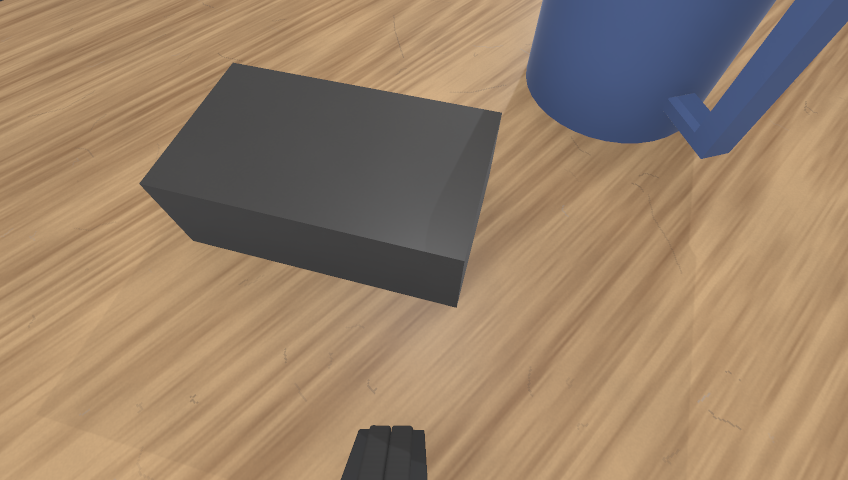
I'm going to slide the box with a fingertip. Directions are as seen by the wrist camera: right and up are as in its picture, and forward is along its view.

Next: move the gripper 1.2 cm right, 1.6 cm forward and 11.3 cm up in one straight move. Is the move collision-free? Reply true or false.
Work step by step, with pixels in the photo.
Path of the gripper's tip: (391, 445) to (432, 75)
Height above the table: 0.8 cm to 5.1 cm
After 4.8 cm, a finger hits the box at (439, 265).
Answer: false
